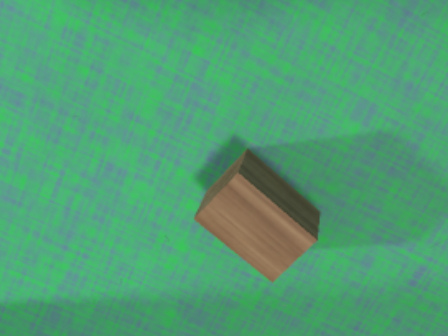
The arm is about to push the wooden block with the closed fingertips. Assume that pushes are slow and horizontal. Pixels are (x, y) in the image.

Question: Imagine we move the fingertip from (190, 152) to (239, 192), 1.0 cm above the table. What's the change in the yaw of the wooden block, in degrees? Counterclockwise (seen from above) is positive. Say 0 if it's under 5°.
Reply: 0
